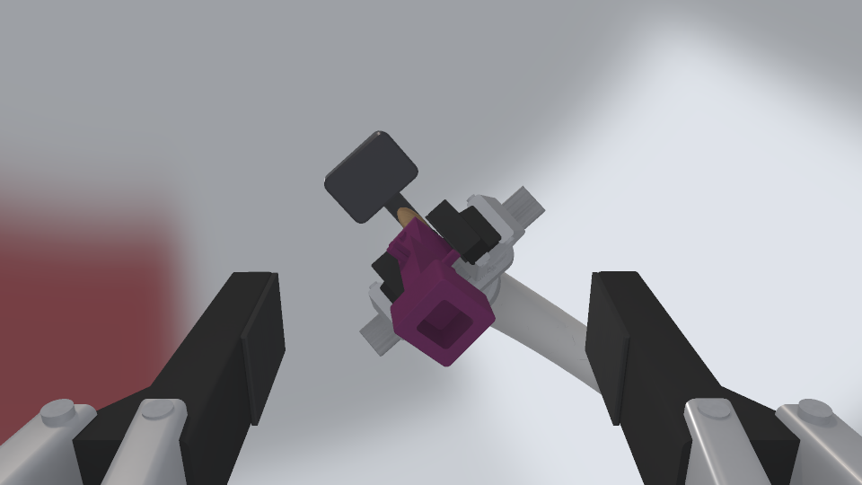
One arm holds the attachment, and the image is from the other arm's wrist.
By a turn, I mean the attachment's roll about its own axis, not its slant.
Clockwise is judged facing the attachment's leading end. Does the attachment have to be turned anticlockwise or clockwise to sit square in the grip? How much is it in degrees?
10 degrees clockwise
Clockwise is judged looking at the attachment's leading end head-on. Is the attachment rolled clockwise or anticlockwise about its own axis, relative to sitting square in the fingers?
anticlockwise
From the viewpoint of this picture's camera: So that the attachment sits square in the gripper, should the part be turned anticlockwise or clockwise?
clockwise
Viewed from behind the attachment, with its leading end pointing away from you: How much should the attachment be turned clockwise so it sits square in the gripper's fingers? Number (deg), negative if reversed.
-10
